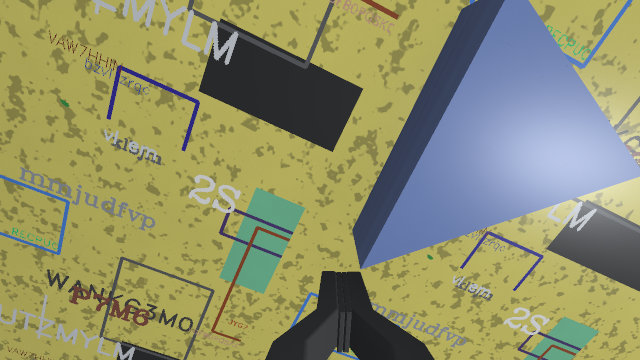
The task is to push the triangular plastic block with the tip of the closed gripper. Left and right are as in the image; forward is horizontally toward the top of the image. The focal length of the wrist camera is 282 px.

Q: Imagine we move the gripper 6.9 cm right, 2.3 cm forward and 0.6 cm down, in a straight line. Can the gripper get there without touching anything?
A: Yes.

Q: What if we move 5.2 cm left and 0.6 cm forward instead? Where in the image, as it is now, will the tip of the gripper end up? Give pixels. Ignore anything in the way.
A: [223, 278]
